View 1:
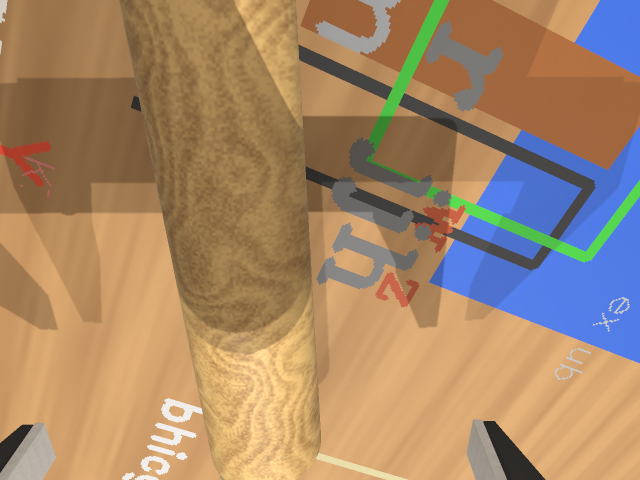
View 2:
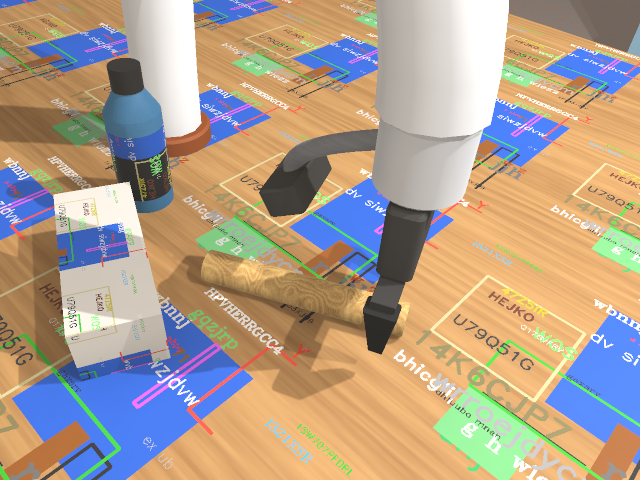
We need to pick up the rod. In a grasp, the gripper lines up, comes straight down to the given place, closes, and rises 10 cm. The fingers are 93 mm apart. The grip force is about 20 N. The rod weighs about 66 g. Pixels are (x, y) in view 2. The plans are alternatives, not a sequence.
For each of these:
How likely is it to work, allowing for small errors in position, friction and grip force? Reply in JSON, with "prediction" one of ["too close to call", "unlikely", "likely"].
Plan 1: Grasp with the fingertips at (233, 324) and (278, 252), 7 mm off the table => {"prediction": "likely"}
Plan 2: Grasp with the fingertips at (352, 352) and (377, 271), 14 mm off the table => {"prediction": "likely"}
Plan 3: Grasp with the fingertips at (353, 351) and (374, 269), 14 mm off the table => {"prediction": "likely"}
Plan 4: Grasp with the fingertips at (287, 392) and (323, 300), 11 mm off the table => {"prediction": "unlikely"}
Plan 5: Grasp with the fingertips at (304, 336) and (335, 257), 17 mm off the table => {"prediction": "too close to call"}
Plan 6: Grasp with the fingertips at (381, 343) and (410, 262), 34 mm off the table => {"prediction": "unlikely"}
